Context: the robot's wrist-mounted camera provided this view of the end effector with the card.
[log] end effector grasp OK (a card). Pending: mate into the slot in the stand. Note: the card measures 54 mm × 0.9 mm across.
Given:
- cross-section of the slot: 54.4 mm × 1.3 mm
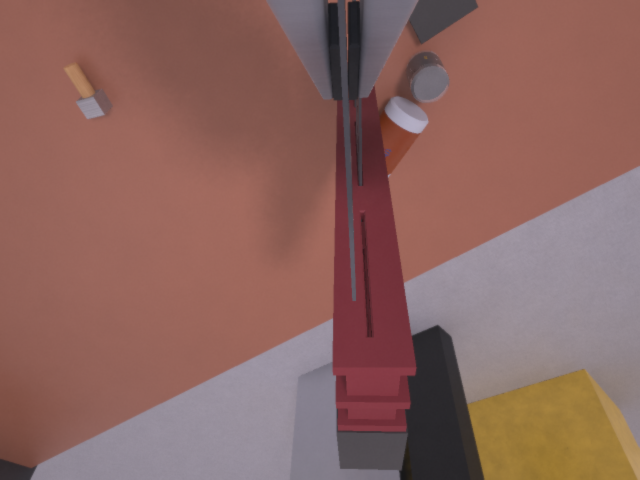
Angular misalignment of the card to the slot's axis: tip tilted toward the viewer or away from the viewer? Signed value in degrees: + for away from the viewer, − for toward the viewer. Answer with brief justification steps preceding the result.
Tip at [352, 225]
50 mm back along its center line: [344, 41]
If it were straight, that would be at [347, 38]
The difference has a component of 2.5 px toward the viewer
At about 1.59 px/mm, that's 2.5 / 1.59 = 1.6 mm
Its back end leans asin(1.6 / 50) = 2° that way, so its tip points away from the viewer
=> 2
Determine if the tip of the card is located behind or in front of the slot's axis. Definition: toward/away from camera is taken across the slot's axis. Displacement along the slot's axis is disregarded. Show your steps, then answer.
Tip at [352, 225], slot at [365, 264]
Gap along the axis ≈ 19.4 mm
Pushed straight in, it lands at [353, 271]
Its miss has a component of 7.5 px toward the viewer
Scale that way ≈ 2.28 px/mm
Offset = 7.5 / 2.28 = 3.3 mm
=> in front
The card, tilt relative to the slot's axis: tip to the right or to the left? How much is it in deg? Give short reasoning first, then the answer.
Tip at [352, 225]
50 mm back along its center line: [344, 41]
If it were straight, that would be at [347, 38]
The difference has a component of 3.3 px to the left
At about 4.98 px/mm, that's 3.3 / 4.98 = 0.7 mm
Its back end leans asin(0.7 / 50) = 1° that way, so its tip points to the right
=> right, 1°
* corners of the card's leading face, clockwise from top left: [349, 172], [351, 172], [356, 296], [352, 296]
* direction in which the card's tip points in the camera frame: [0.10, 0.71, 0.69]
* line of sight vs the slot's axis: 44°
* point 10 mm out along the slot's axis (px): [365, 241]
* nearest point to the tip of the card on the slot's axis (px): [365, 217]
